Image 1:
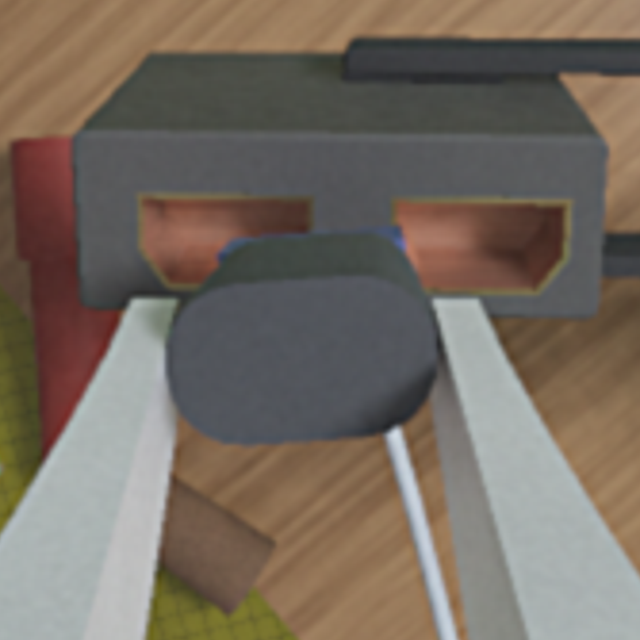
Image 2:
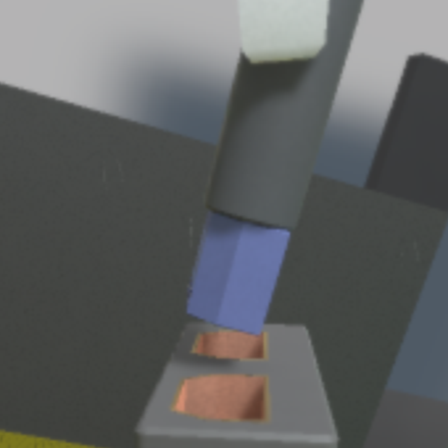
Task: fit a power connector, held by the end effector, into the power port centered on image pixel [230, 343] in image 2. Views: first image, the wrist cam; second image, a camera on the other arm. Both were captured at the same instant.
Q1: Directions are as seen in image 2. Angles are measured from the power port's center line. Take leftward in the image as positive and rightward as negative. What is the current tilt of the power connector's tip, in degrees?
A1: 13.5°

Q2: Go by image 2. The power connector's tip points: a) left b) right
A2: a

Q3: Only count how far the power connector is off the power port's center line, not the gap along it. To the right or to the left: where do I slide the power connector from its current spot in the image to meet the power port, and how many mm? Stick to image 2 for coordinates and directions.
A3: To the right, 2.2 mm

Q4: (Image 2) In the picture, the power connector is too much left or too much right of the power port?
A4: Too much left

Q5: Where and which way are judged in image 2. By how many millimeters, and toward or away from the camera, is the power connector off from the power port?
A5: 13.4 mm toward the camera.
